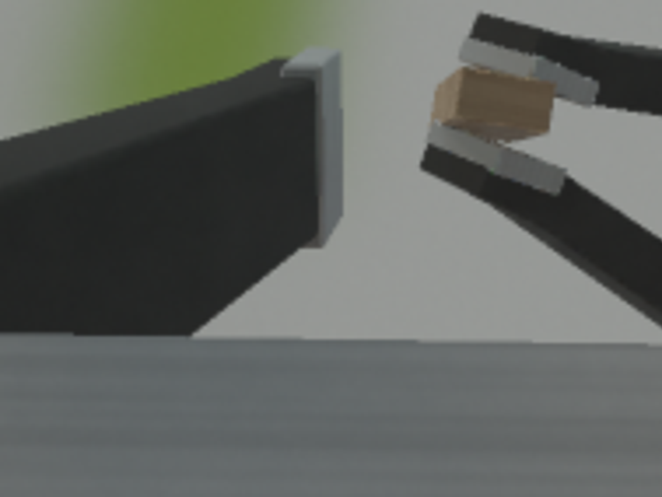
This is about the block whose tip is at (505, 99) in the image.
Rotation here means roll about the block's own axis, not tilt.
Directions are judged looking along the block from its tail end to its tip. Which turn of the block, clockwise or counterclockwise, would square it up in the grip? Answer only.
Counterclockwise
